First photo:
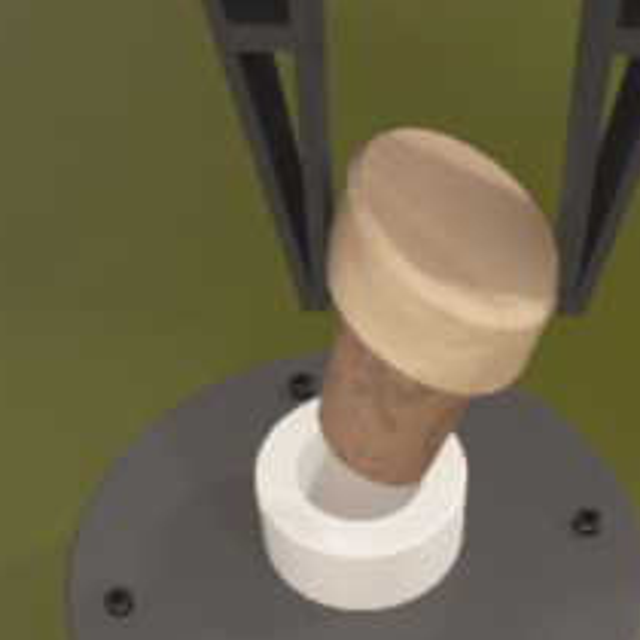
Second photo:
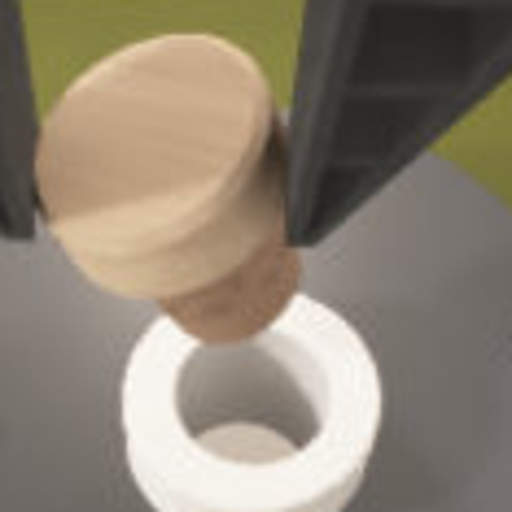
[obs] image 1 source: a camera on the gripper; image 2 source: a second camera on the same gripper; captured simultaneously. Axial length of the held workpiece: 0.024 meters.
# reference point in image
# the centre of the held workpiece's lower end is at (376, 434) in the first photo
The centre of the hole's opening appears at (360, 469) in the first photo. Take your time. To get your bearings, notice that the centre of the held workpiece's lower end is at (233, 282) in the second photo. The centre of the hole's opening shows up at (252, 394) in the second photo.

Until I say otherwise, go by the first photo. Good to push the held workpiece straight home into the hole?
Not yet. Swing the held workpiece's top 22 deg to the left, pivoting on its lower end. Move the held workpiece 2.1 mm to the left and 7.0 mm away from the viewer. Then push it straight in.
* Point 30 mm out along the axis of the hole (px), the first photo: (346, 201)
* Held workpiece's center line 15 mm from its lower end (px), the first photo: (426, 309)
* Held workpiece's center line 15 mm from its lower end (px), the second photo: (179, 195)
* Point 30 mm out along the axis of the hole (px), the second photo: (272, 225)
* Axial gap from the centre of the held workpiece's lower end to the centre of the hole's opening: 10.8 mm
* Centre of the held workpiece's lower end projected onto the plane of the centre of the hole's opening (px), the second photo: (228, 338)
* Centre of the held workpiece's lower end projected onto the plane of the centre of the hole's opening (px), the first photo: (378, 512)

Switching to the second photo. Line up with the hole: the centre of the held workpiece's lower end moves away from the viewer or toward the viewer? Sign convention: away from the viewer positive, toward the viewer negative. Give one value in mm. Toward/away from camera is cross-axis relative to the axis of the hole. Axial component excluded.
-6.7

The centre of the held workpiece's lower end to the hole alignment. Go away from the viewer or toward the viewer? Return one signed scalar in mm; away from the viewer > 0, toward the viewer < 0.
-6.7

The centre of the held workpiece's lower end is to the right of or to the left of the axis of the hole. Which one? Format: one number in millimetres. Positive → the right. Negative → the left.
-3.1

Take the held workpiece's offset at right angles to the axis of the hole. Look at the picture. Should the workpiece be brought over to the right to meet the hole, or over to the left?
right
